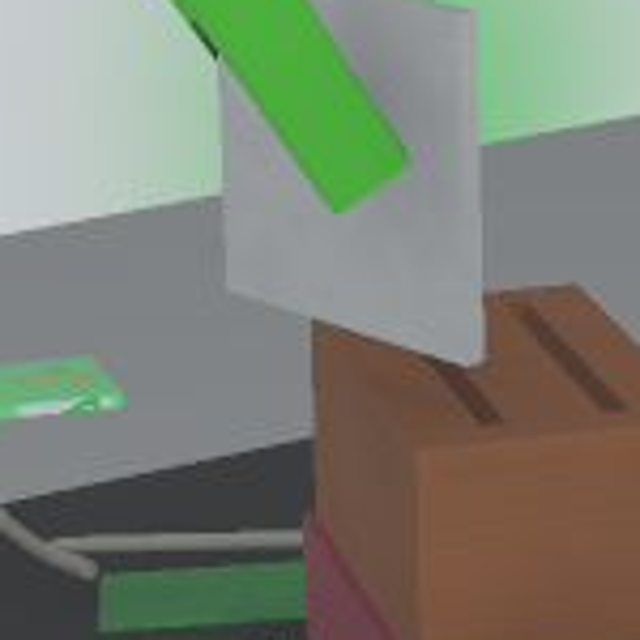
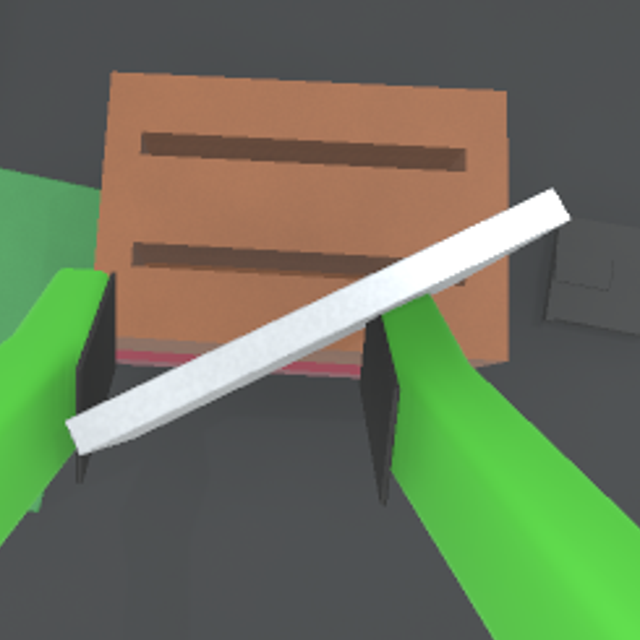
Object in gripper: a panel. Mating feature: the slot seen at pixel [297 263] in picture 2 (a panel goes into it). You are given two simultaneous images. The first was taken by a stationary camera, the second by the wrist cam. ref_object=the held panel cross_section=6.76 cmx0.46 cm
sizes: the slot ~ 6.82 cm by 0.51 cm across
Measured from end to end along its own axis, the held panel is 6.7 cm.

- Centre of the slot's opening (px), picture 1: [445, 366]
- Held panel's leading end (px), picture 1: [351, 325]
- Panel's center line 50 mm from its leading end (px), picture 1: [343, 73]
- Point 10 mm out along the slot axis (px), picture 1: [444, 317]
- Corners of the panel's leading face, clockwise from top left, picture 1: [227, 291], [244, 285], [484, 361], [466, 367]
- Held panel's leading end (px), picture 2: [290, 349]
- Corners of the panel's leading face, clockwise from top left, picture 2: [125, 415], [442, 263], [453, 284], [135, 438]
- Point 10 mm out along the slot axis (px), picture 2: [300, 255]
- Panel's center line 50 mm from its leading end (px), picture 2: [310, 329]
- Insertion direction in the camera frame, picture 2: [0.04, 0.22, 0.97]
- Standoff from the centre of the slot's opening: 10.0 mm
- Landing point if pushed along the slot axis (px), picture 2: [287, 352]
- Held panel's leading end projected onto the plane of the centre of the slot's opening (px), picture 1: [352, 374]
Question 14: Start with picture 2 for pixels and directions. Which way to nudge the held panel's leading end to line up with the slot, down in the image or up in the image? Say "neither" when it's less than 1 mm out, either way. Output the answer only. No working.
Up
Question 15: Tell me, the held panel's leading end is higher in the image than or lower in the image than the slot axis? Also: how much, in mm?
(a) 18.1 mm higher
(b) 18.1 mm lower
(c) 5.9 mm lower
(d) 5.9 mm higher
b
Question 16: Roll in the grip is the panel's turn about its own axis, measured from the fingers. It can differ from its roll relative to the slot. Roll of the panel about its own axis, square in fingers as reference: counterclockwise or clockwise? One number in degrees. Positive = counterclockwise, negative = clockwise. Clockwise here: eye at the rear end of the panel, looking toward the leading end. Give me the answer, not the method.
29.0
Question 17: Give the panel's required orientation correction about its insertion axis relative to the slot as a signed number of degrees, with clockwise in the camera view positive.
29.0°
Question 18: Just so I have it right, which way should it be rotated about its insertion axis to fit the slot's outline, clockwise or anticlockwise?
Clockwise
